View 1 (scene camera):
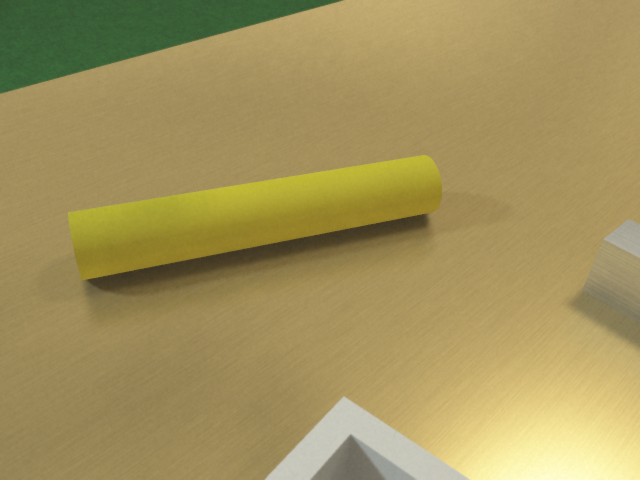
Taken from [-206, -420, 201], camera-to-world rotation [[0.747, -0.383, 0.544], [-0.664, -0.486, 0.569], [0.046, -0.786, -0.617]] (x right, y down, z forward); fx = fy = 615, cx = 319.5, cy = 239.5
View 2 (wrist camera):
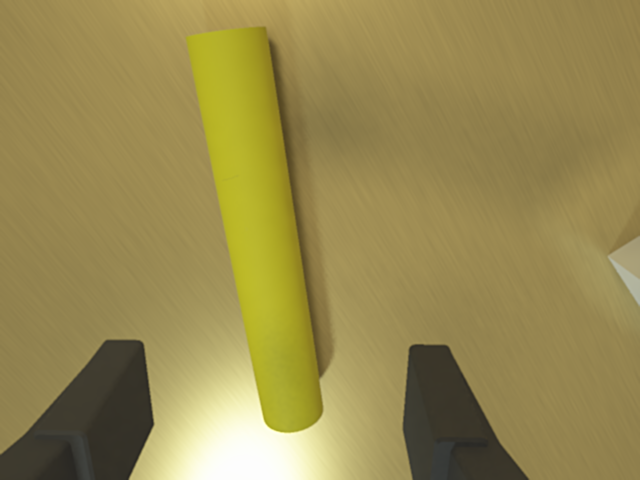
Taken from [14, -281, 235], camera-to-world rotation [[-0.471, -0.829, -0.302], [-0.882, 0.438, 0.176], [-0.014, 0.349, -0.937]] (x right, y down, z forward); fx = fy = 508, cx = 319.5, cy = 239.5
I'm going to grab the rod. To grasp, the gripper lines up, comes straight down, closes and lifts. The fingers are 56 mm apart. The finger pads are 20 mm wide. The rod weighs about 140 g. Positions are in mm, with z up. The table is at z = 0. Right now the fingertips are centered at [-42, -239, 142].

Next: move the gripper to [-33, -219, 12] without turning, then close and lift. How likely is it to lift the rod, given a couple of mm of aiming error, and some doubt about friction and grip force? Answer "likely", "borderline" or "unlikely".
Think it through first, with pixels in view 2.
Open fingertips: [194, 212] and [315, 213]
Their height above the table: 12 mm
Way in: clear.
The fingers overlap it by 20 mm from their tips.
Width at the pads: 34 mm
Once gripped, the pads press on it head-on.
Weight: about 140 g
Center of mass: [264, 247], 16 mm horizontally from the middle of where it's gripped
The pads can hold that.
Answer: likely

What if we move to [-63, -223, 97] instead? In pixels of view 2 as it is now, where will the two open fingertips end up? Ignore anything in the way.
[192, 366] and [367, 369]
